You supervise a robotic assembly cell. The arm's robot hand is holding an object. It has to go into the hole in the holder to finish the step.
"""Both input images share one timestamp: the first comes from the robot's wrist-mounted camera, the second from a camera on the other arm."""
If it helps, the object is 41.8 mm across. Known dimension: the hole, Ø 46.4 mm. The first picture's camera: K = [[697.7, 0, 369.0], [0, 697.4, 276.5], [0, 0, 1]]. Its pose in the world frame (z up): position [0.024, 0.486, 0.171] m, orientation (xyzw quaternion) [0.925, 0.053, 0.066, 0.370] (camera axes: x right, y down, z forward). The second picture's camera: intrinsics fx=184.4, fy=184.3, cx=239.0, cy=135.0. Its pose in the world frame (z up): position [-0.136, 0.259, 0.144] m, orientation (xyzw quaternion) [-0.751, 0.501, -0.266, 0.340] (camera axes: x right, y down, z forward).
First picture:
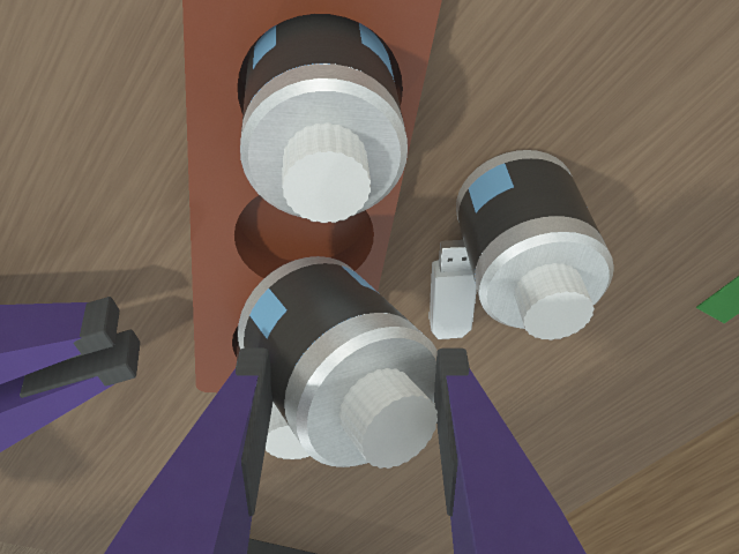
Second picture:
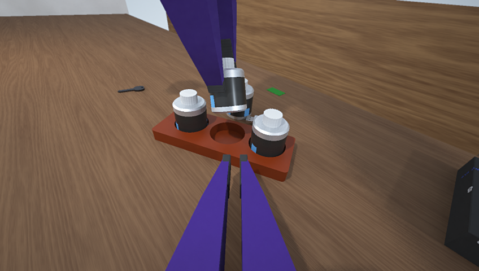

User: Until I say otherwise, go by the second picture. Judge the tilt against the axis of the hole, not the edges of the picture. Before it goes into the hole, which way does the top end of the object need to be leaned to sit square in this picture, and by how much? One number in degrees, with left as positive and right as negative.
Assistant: -7°

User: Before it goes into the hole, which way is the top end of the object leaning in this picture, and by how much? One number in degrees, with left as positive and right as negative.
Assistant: 7°

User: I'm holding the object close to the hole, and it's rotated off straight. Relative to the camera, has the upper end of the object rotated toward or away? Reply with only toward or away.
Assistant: away

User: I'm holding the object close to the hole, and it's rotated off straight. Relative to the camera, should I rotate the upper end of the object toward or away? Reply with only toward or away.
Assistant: toward

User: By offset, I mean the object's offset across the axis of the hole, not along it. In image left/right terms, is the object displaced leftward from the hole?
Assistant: No

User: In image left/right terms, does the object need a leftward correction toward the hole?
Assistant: Yes

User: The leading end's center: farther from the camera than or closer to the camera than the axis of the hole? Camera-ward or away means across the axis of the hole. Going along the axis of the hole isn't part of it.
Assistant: Closer

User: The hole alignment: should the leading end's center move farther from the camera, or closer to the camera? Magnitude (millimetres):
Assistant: Farther, 2 mm

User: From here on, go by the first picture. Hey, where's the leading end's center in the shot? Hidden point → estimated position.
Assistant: [302, 317]

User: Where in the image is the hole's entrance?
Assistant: [304, 238]

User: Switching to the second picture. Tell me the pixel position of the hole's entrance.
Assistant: [227, 132]

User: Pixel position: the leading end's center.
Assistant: [229, 111]

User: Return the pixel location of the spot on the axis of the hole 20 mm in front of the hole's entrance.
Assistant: [227, 119]

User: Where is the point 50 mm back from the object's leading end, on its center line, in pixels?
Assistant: [225, 67]

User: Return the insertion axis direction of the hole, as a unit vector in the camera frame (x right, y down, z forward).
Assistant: [-0.06, 0.78, 0.63]

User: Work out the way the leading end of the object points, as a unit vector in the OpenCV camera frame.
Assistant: [0.08, 0.97, 0.22]

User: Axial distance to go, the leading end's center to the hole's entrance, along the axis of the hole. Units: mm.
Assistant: 34 mm

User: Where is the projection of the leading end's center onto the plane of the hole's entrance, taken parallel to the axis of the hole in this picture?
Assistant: [228, 133]

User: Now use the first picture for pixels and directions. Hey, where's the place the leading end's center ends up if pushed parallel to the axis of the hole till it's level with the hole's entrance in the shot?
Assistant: [301, 244]

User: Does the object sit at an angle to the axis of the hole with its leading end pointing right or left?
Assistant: Left

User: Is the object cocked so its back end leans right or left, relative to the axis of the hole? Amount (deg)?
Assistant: Right, 23°

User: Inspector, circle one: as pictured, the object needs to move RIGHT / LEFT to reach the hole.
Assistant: Right

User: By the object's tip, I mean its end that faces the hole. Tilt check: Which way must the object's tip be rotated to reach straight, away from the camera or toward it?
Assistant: The tip must be rotated 16° toward the camera.

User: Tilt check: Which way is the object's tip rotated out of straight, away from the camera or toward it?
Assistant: The tip is rotated 16° away from the camera.
